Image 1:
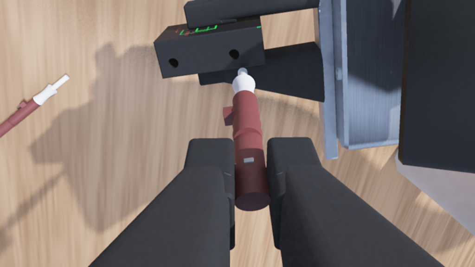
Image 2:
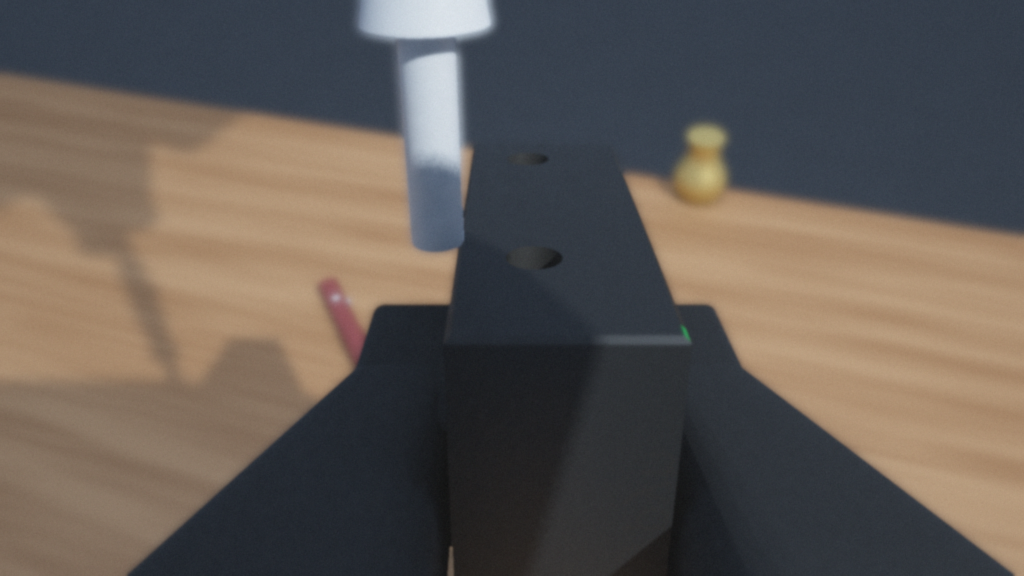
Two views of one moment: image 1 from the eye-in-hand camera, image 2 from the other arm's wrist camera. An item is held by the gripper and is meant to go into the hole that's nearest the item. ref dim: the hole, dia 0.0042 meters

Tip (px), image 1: [242, 72]
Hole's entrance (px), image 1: [233, 54]
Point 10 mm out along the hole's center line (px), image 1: [232, 62]
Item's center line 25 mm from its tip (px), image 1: [244, 96]
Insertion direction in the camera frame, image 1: [0.03, -0.46, 0.89]
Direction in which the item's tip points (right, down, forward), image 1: [-0.01, -0.46, 0.89]
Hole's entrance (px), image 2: [534, 257]
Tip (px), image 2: [437, 241]
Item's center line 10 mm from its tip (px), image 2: [429, 97]
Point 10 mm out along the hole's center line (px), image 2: [536, 121]
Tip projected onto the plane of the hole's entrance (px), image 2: [438, 271]
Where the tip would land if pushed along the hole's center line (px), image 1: [242, 70]
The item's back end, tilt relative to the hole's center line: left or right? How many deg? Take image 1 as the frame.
2° right
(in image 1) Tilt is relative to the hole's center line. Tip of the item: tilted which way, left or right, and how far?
2° to the left
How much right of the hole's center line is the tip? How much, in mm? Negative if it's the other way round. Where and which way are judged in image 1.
3.9
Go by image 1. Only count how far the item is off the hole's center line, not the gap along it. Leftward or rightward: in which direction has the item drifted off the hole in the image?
Rightward
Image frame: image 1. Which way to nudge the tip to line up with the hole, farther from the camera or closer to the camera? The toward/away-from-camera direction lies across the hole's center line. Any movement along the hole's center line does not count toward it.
Closer
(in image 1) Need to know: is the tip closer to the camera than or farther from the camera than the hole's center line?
Farther
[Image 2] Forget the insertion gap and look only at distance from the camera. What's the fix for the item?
Move it away from the camera.
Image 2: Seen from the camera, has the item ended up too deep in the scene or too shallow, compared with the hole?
Too shallow
